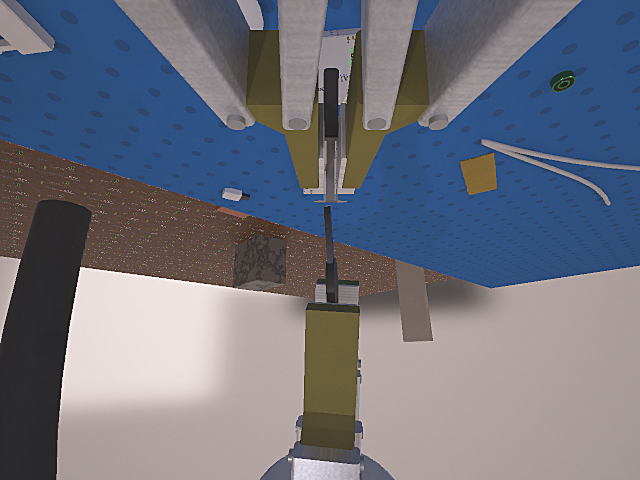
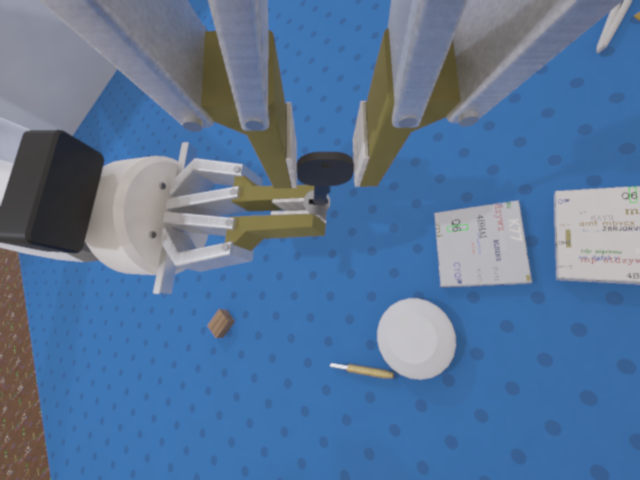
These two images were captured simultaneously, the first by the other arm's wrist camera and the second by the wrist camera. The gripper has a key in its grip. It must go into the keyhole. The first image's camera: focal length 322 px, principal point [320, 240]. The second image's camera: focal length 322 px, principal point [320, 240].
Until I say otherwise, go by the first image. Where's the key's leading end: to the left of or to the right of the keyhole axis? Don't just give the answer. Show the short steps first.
Leading end at [327, 205], keyhole at [330, 201]
Gap along the axis ≈ 2.0 mm
Pushed straight in, it lands at [327, 201]
Its miss has a component of 2.7 px left
Scale that way ≈ 2.39 px/mm
Offset = 2.7 / 2.39 = 1.1 mm
Answer: left

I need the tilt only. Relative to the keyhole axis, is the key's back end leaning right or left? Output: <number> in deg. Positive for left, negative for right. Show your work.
Leading end at [327, 205]
30 mm back along its center line: [331, 273]
If it were straight, that would be at [327, 274]
The difference has a component of 4.7 px right
At about 2.27 px/mm, that's 4.7 / 2.27 = 2.1 mm
Its back end leans asin(2.1 / 30) = 4° that way, so its leading end points left
Answer: -4

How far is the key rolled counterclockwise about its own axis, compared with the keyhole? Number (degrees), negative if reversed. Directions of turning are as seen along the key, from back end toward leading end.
6

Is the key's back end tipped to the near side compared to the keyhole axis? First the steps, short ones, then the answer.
Leading end at [327, 205]
30 mm back along its center line: [331, 273]
If it were straight, that would be at [327, 274]
The difference has a component of 0.5 px to the far side
At about 0.64 px/mm, that's 0.5 / 0.64 = 0.8 mm
Its back end leans asin(0.8 / 30) = 2° that way, so its leading end points to the near side
Answer: no

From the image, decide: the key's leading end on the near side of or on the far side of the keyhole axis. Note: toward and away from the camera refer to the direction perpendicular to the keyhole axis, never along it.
far side

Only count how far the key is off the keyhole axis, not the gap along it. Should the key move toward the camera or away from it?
toward
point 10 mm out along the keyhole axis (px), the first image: [329, 225]
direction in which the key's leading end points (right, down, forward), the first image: [-0.07, -0.98, -0.20]
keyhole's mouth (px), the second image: [316, 202]
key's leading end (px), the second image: [320, 203]
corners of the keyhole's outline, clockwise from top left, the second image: [308, 198], [325, 200], [325, 205], [308, 204]
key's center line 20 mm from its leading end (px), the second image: [323, 186]
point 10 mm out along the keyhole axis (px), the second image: [317, 195]
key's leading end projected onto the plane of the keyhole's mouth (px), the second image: [320, 204]
